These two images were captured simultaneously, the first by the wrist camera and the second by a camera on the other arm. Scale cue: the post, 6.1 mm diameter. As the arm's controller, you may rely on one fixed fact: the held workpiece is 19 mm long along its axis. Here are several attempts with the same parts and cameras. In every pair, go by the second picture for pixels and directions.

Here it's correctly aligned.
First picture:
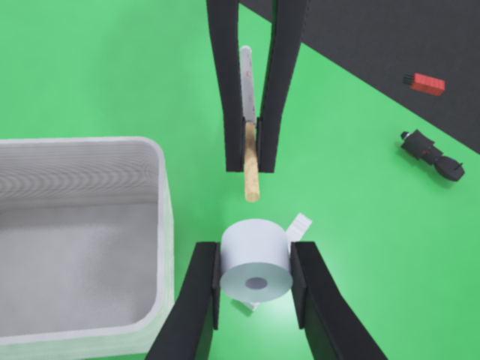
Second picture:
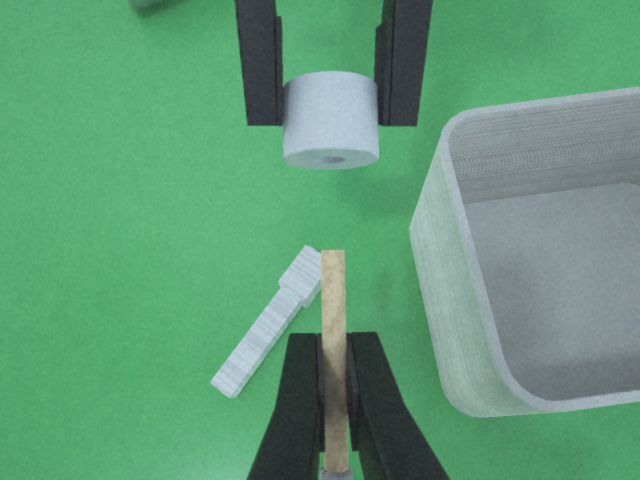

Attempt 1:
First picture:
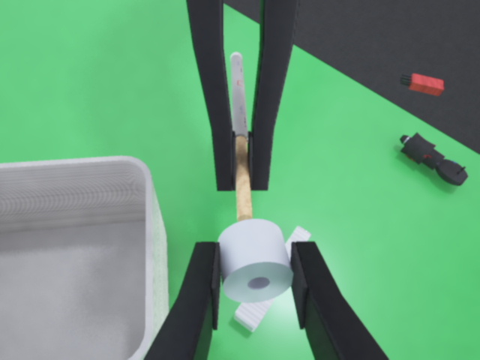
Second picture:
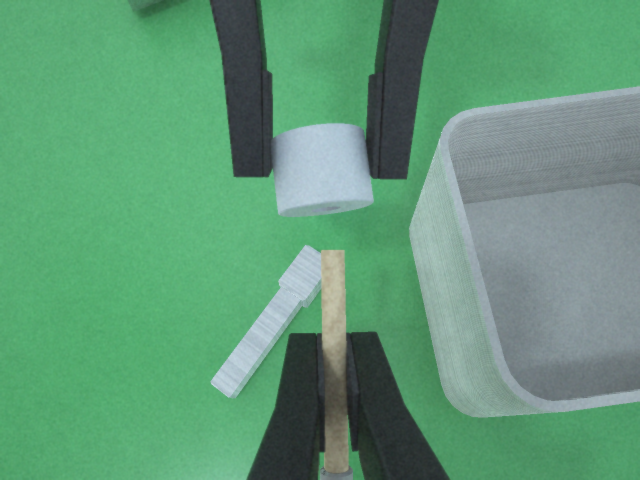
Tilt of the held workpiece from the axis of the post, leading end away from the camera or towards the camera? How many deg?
0°
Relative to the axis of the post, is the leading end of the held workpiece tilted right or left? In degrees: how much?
Right, 6°
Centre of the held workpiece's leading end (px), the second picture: x=326, y=209
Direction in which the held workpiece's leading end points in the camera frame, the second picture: [0.12, 0.99, -0.07]

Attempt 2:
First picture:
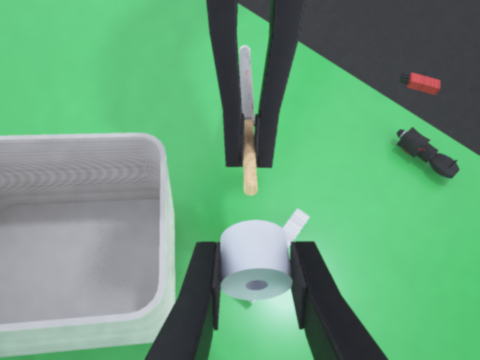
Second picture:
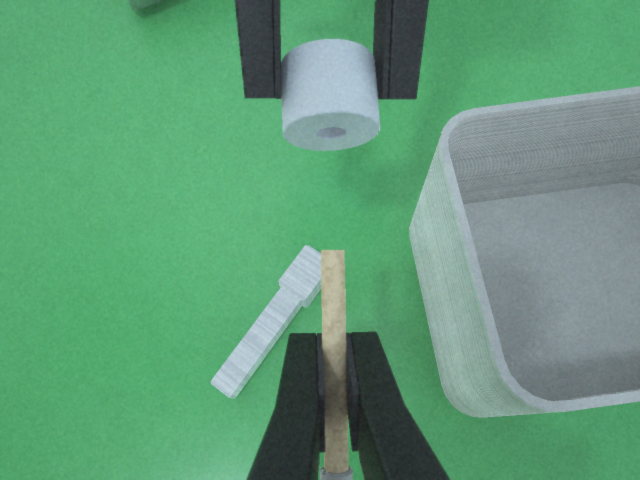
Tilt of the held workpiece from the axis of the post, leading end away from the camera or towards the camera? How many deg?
Towards, 7°
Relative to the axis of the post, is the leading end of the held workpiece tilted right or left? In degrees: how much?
Right, 2°
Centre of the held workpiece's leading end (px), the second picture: x=331, y=133
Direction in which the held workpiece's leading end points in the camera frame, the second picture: [0.05, 0.98, -0.20]

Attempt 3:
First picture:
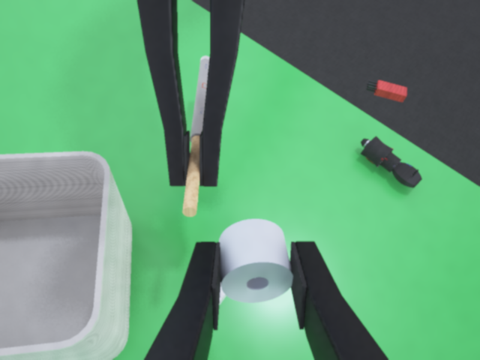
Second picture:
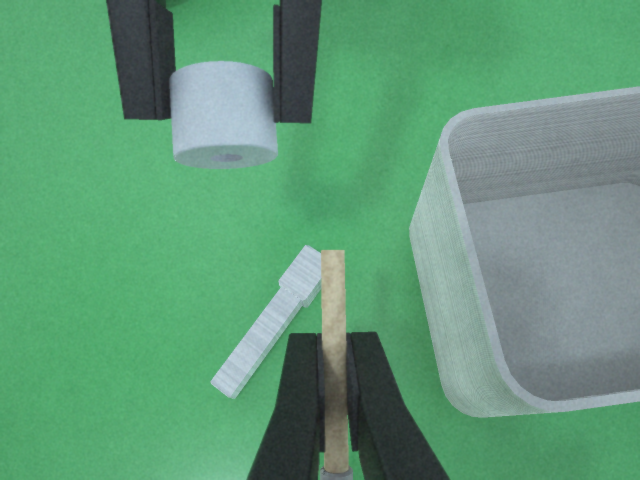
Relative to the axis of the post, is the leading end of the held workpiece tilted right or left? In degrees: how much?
Right, 3°
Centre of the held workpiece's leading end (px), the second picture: x=226, y=158
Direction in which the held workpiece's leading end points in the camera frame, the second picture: [0.08, 0.99, -0.07]

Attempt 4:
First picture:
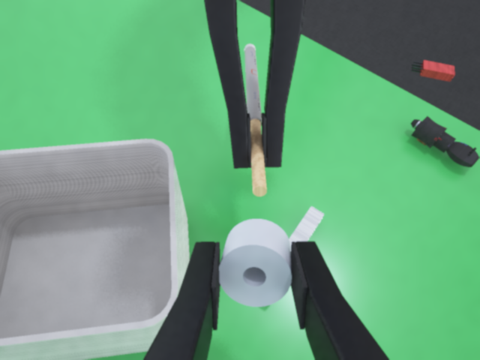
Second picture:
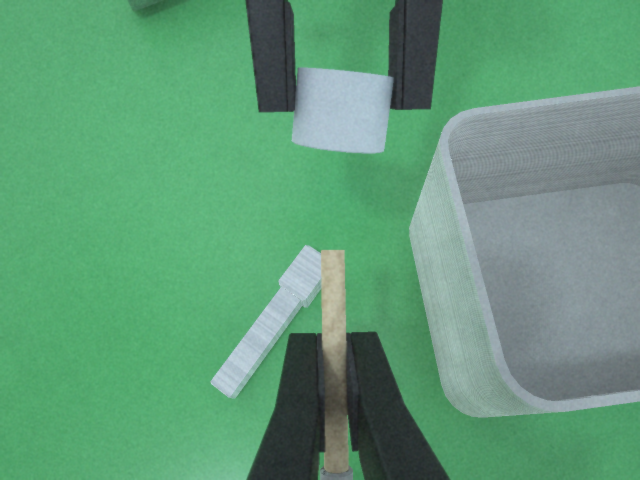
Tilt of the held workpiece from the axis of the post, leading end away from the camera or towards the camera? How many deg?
Away, 20°
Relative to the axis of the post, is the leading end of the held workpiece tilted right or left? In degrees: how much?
Left, 7°
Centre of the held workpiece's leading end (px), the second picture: x=337, y=146
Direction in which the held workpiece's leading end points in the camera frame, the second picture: [-0.10, 0.95, 0.28]

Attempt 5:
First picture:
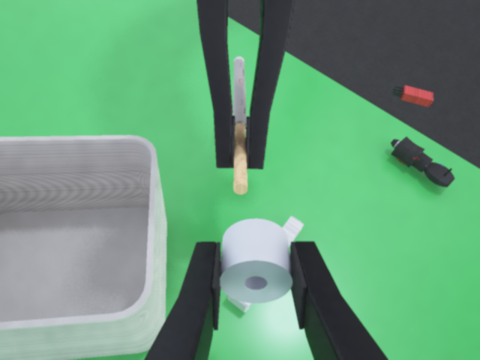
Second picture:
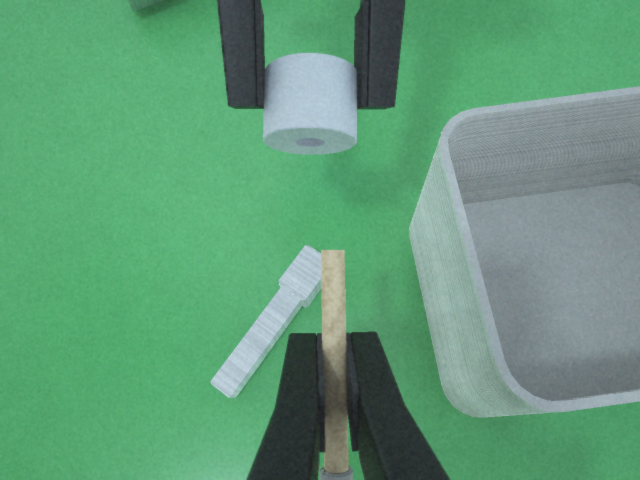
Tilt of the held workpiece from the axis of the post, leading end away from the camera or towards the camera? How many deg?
Towards, 2°
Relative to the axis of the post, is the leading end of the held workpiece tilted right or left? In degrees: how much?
Left, 1°
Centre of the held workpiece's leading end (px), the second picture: x=310, y=142
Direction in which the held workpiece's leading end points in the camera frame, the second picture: [-0.01, 0.99, -0.11]
